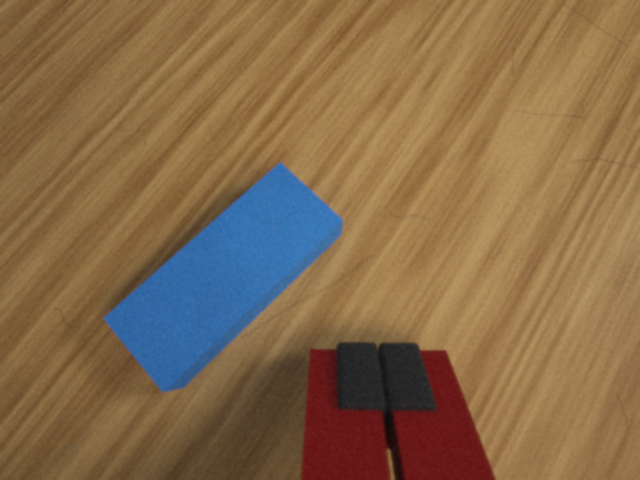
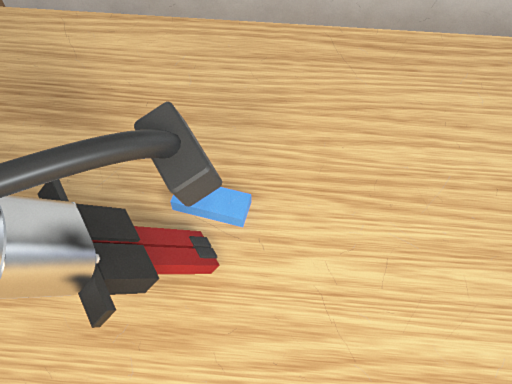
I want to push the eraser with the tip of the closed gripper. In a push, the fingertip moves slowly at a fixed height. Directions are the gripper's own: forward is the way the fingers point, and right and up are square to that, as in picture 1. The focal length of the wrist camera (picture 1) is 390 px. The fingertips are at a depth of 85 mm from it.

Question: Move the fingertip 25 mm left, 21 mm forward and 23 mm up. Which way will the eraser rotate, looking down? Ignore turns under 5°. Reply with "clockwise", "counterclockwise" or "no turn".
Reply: counterclockwise
